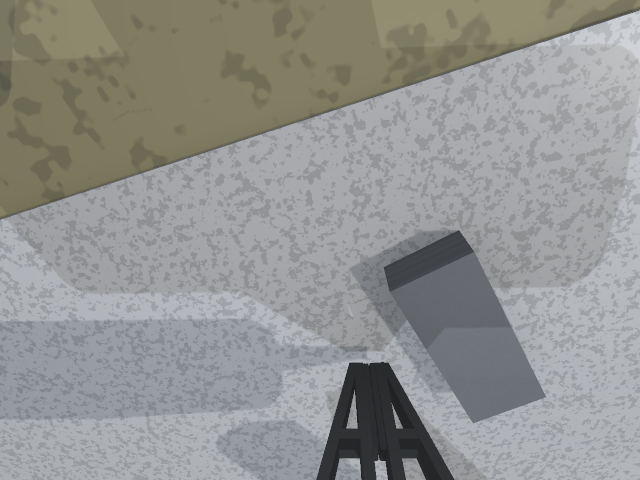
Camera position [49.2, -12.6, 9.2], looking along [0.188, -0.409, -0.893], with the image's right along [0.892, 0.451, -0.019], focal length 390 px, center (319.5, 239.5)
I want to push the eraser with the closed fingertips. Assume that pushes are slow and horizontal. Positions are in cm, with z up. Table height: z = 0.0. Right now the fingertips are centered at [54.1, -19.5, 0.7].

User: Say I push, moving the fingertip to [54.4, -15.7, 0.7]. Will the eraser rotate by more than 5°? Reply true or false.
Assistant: true
